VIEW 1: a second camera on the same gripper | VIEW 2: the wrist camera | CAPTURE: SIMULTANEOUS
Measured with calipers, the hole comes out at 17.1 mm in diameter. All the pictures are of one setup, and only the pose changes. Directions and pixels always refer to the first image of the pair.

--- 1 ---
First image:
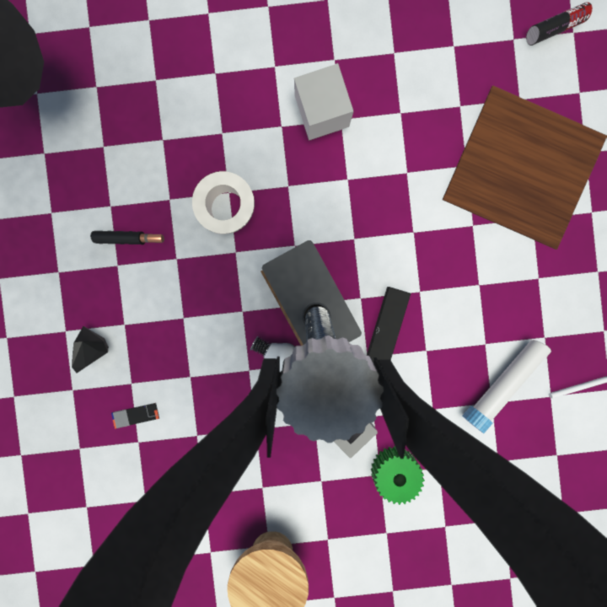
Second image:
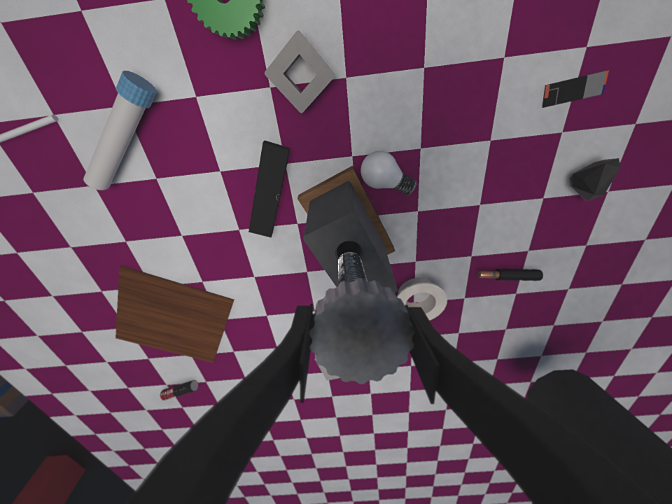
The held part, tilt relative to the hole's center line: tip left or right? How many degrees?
0°
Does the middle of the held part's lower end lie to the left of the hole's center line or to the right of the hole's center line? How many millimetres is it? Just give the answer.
right, 0.1 mm
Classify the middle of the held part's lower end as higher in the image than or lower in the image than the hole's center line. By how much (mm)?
lower, 0.1 mm
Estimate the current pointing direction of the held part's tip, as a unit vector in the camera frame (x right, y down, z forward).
[0.00, -0.28, 0.96]

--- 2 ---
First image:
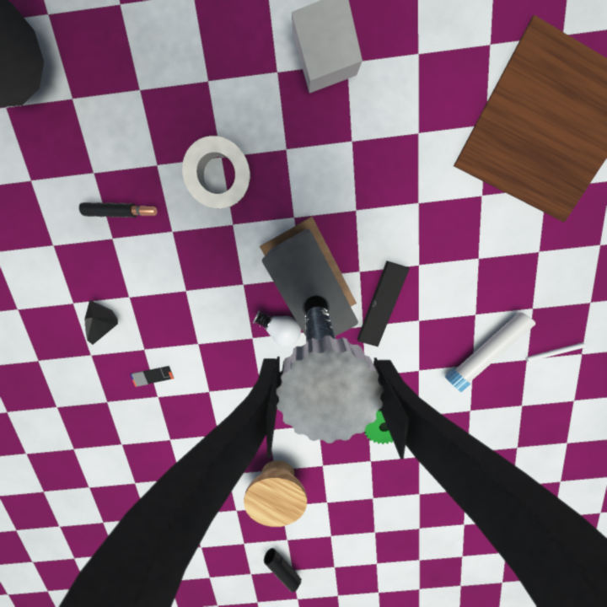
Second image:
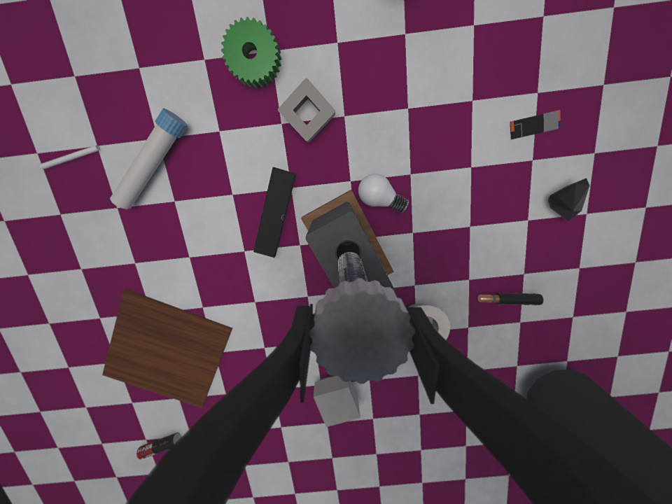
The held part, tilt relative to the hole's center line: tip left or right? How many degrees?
0°
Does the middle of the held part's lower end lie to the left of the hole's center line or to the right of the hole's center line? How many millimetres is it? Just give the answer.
0.0 mm
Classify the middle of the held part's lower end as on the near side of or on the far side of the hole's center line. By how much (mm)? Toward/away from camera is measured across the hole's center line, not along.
0.0 mm
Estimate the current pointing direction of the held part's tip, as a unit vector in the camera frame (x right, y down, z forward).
[0.00, -0.28, 0.96]

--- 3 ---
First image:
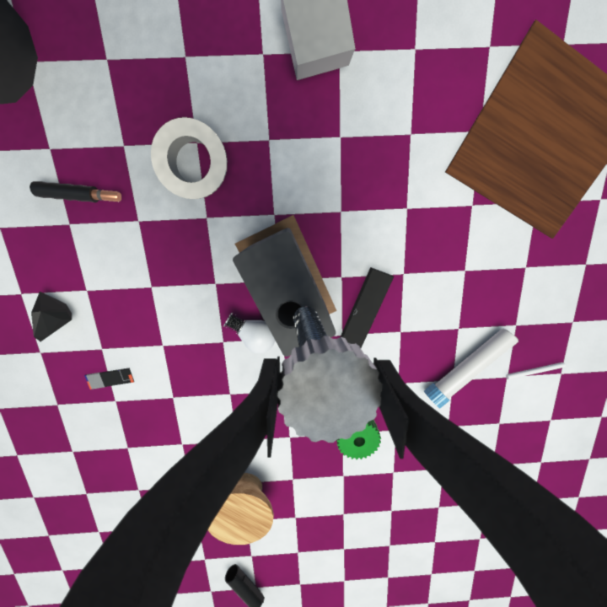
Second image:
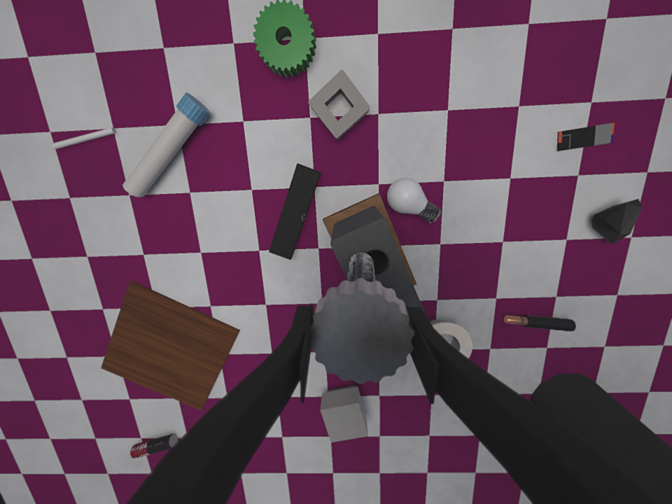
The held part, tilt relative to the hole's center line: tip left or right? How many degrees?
left, 3°
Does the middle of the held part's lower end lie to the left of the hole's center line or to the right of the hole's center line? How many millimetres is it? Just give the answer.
right, 9.6 mm
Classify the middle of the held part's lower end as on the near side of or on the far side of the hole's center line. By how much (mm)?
far side, 1.5 mm
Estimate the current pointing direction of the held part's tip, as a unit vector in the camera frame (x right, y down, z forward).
[-0.10, -0.28, 0.95]

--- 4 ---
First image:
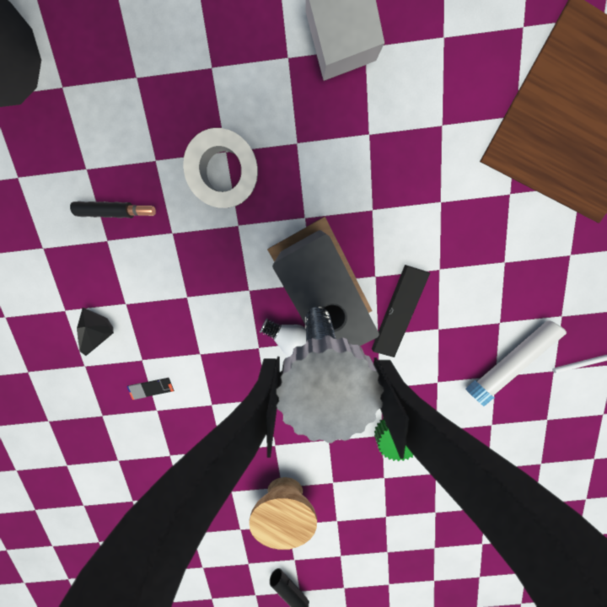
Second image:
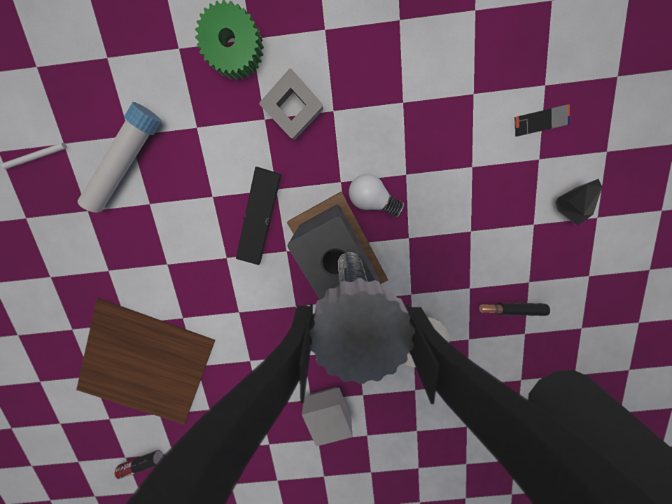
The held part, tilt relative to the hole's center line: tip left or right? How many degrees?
0°
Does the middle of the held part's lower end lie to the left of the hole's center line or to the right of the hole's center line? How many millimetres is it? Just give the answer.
left, 9.1 mm
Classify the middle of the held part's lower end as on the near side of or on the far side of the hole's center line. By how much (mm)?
near side, 2.4 mm
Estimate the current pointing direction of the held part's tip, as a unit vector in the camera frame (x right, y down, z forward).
[0.00, -0.28, 0.96]

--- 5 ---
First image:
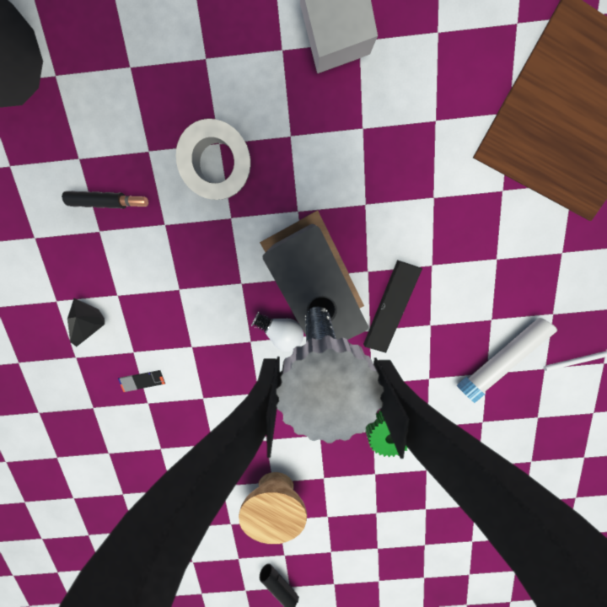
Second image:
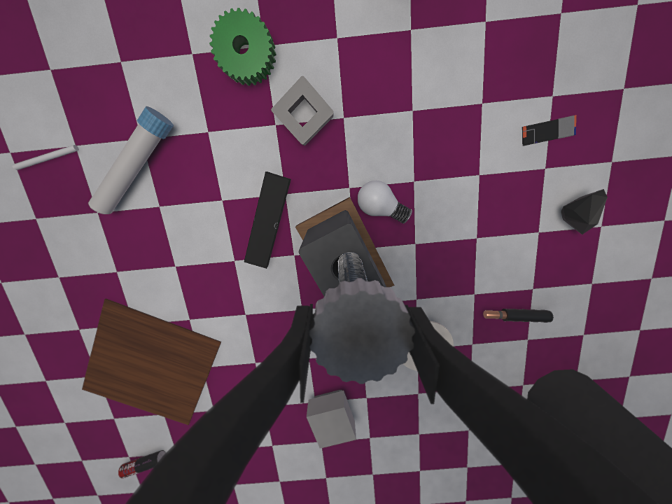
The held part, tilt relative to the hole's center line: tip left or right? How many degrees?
0°
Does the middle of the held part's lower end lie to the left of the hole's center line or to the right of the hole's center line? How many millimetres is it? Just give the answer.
left, 3.5 mm
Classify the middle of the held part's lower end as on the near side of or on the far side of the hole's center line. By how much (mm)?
far side, 4.0 mm
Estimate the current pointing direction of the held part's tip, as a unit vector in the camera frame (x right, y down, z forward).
[0.00, -0.28, 0.96]

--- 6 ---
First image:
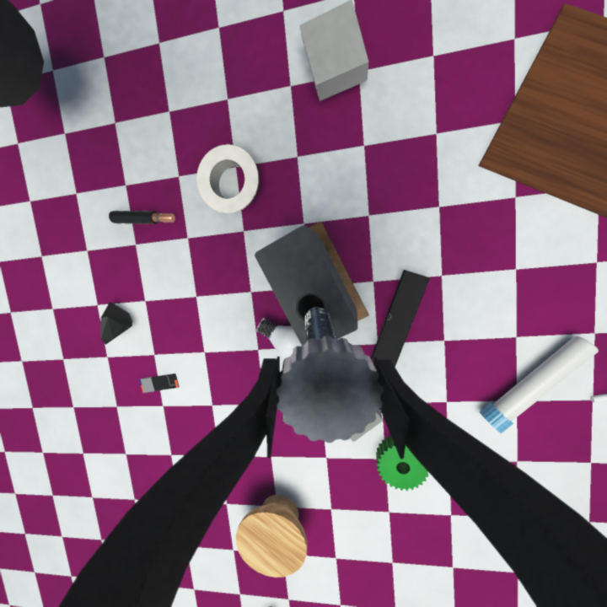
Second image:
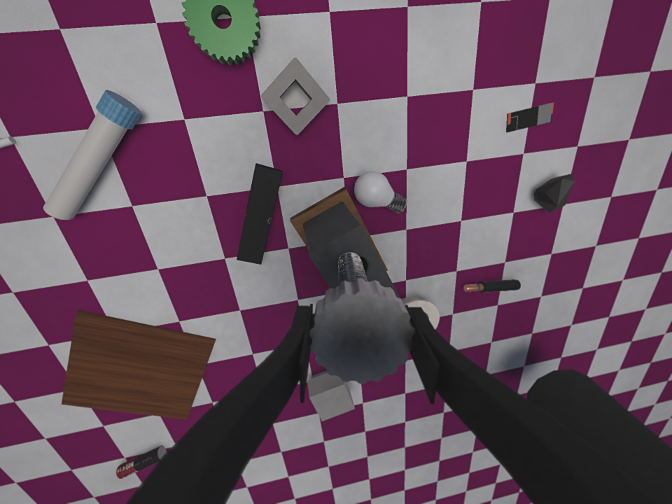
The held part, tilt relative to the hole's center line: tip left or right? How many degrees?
left, 10°
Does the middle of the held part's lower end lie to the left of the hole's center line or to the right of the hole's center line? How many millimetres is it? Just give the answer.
right, 5.0 mm
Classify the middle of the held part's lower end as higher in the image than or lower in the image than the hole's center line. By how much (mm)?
lower, 5.9 mm
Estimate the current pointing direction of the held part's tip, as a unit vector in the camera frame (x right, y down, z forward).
[0.00, -0.28, 0.96]
